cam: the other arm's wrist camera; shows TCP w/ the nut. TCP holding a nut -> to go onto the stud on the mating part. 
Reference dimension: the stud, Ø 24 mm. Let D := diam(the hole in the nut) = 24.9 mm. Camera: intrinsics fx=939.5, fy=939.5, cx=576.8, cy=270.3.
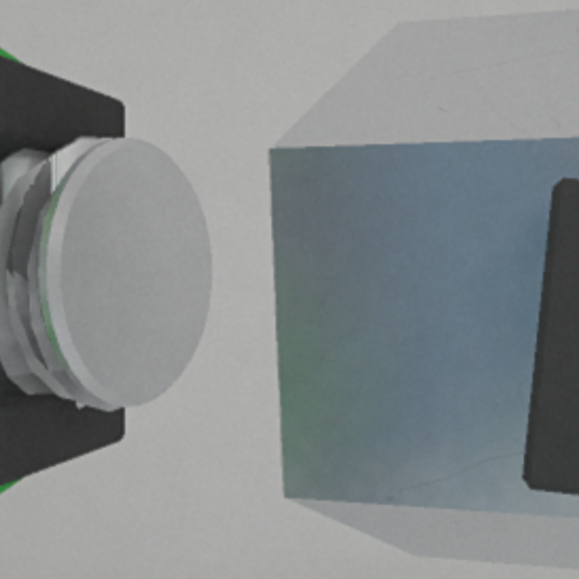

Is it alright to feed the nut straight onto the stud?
No. Tilt the nut's rear end 6.5° away from the camera, pivoting on its leading end. Shift the nut 1.9 mm up in the image. Then guide it straight on.

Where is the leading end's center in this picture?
(403, 294)

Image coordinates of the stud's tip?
(146, 272)

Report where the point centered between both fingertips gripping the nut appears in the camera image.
(569, 288)

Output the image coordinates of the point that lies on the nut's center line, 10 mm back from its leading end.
(518, 295)

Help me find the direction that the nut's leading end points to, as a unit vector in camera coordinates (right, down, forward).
[-0.97, 0.00, 0.25]

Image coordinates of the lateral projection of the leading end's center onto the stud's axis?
(403, 272)

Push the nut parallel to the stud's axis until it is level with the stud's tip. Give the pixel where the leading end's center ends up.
(146, 293)
